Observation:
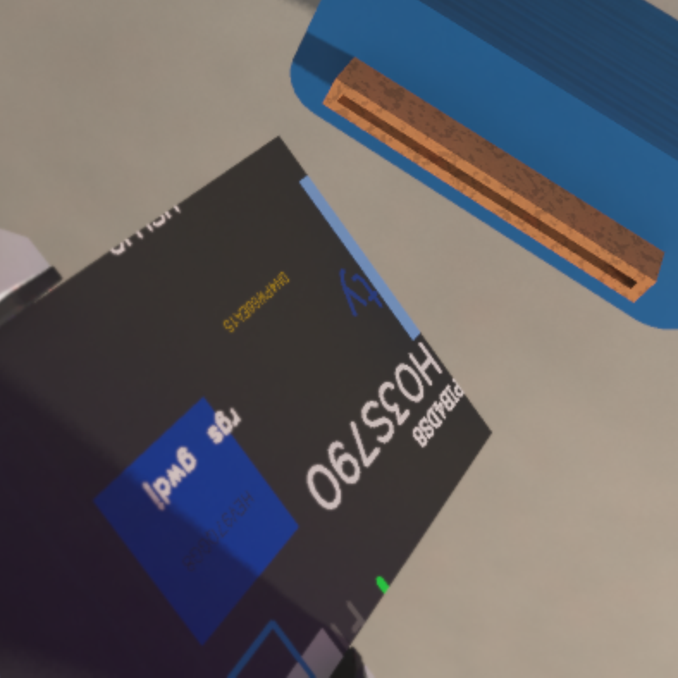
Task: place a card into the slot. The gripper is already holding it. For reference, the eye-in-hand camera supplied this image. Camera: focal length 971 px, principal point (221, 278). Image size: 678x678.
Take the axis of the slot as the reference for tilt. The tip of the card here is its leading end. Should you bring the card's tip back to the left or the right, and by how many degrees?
The left, 8°
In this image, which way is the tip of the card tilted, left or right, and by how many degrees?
Right, 8 degrees
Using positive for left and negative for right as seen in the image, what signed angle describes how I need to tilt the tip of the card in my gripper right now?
8°
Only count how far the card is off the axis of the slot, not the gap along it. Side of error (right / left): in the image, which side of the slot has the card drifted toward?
Left
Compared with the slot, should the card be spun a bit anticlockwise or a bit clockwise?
anticlockwise
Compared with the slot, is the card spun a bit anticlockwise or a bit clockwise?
clockwise
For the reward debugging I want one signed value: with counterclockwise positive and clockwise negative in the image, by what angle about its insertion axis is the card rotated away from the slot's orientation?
-20°
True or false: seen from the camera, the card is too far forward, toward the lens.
False
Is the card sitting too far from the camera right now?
Yes
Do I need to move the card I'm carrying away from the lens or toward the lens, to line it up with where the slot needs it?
I need to move it toward the lens.
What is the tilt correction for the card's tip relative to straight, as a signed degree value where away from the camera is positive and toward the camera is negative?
-4°
